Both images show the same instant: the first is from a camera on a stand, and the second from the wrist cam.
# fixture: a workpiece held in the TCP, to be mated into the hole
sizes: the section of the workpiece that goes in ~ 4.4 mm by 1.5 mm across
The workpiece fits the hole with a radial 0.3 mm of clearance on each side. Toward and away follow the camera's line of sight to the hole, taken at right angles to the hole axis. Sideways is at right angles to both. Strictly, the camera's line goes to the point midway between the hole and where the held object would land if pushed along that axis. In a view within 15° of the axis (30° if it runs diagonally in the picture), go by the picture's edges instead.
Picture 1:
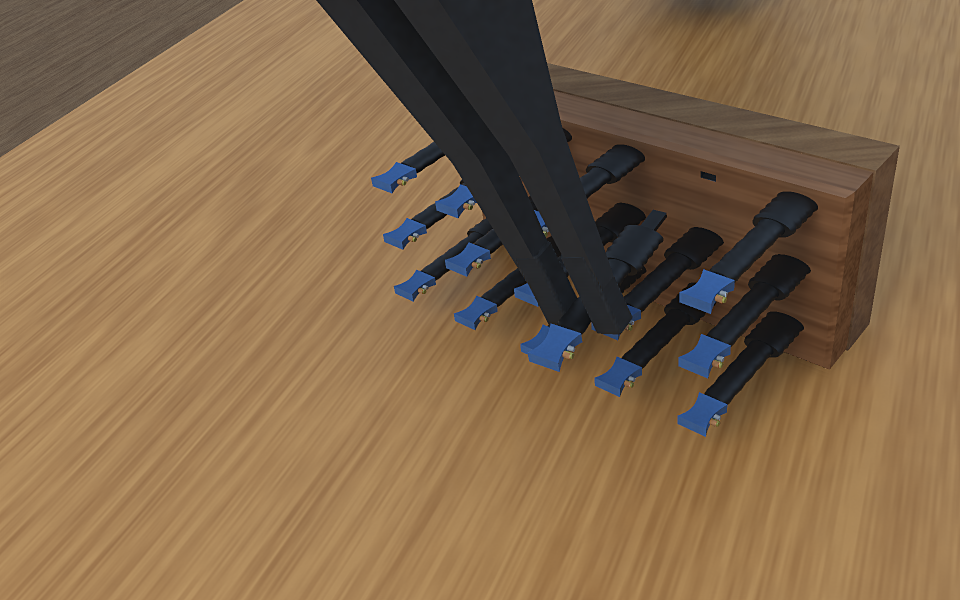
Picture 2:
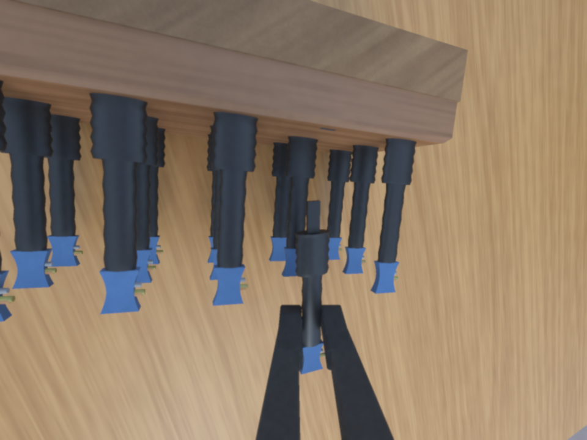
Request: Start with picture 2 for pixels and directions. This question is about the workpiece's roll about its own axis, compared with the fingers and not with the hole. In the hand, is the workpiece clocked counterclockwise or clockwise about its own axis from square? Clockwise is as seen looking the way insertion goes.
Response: Clockwise
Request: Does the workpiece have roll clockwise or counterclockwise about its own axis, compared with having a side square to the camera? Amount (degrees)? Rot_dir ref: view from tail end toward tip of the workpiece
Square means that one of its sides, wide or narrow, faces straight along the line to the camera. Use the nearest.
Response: Hard to tell from this view: somewhere between 35 deg clockwise and 0 deg. I'd look again from closer, or from another side.
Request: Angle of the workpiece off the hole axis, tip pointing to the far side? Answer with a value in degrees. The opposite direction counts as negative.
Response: -7
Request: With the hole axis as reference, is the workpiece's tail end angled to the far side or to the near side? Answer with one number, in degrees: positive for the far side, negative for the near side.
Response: 7
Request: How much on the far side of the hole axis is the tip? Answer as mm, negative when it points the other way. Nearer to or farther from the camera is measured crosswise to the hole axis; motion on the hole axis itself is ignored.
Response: 0
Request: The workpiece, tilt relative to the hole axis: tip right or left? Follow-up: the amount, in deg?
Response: 4 deg left
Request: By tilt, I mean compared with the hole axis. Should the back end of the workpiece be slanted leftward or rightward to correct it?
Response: It should be slanted leftward.
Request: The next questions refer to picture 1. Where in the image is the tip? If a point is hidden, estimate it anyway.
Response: [660, 213]
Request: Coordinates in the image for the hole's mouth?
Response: [708, 176]
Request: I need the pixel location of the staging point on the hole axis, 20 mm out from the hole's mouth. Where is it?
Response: [672, 206]
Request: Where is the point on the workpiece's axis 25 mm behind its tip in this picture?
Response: [620, 264]
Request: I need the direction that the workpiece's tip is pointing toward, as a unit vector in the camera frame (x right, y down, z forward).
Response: [0.55, -0.62, 0.56]
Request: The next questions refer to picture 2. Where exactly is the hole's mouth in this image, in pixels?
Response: [327, 129]
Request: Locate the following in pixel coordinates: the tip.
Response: [313, 200]
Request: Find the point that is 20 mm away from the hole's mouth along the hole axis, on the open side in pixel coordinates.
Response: [322, 192]
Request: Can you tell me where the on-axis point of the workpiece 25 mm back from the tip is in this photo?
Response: [312, 270]
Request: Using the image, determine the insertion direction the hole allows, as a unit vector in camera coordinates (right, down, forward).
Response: [0.07, -0.99, -0.13]
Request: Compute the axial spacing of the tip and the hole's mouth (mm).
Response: 23
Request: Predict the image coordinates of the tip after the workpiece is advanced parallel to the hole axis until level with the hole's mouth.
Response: [319, 129]
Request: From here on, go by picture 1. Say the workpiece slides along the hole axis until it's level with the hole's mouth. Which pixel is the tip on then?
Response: [701, 177]
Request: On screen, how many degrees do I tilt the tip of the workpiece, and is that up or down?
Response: 8°, down
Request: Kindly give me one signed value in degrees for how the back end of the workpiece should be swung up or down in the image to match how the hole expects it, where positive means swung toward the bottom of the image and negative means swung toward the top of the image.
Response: -8°
